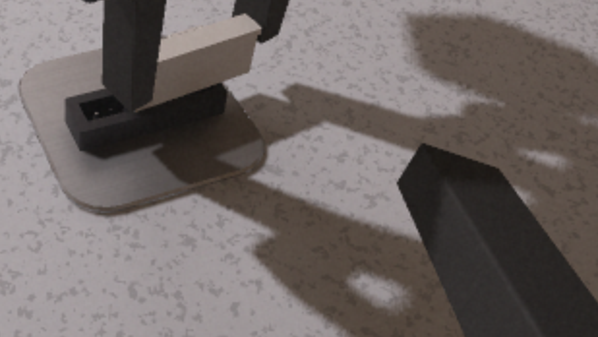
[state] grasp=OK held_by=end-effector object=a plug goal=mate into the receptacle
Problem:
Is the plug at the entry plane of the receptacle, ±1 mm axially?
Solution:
yes
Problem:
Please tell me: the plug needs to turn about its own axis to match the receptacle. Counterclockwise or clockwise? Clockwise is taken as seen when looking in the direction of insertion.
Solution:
clockwise
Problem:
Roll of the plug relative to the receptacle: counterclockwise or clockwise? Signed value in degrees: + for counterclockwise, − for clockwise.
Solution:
6
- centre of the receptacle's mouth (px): (147, 96)
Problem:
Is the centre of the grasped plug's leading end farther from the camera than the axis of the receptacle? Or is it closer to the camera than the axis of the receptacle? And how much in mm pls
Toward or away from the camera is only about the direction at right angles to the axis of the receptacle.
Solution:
farther, 6.1 mm
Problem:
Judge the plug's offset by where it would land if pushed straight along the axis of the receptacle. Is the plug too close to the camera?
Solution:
No.
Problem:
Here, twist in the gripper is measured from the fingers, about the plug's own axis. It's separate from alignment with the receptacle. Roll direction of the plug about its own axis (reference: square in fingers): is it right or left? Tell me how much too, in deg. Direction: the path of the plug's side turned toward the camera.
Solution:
left, 9°
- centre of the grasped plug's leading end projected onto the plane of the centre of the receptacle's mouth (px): (187, 85)
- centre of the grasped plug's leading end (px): (187, 84)
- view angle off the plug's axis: 47°
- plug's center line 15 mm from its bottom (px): (194, 42)
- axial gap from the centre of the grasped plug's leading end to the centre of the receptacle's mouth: 0.3 mm
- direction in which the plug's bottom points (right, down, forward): [-0.05, 0.74, 0.67]
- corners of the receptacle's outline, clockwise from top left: (78, 103), (202, 72), (214, 88), (87, 121)
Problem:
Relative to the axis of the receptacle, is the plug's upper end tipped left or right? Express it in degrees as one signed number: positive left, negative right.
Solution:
0
